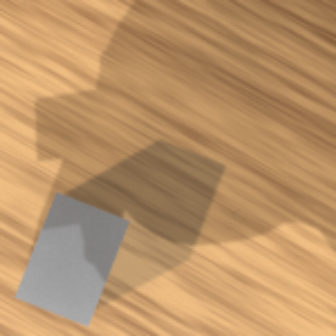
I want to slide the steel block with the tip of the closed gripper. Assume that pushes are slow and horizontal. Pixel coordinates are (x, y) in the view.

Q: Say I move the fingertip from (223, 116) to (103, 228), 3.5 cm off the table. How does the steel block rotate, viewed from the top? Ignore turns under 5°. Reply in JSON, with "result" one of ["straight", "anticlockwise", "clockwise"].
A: {"result": "straight"}
